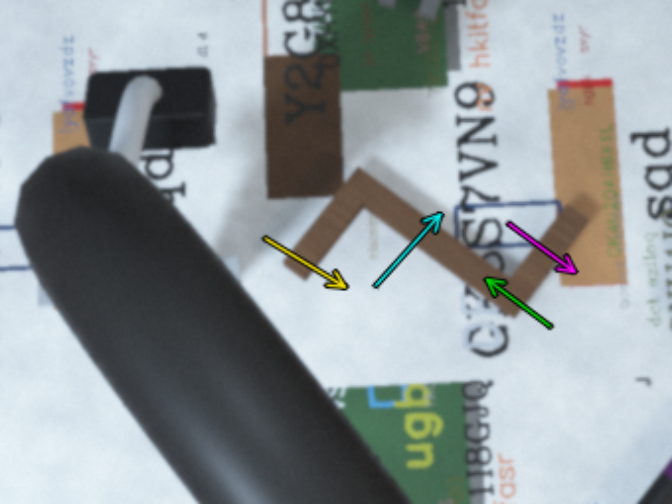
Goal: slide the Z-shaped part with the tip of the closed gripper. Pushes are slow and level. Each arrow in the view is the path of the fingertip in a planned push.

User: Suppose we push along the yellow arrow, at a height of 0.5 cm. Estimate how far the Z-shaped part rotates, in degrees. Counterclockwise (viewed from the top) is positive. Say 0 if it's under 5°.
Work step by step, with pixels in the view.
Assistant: The push goes from (265, 238) to (344, 286).
In the view, it goes mostly right.
The center of mass is at (436, 242).
The push's line passes below the center of mass.
Pushing right, below the center of mass, turns it counterclockwise.
Answer: 15
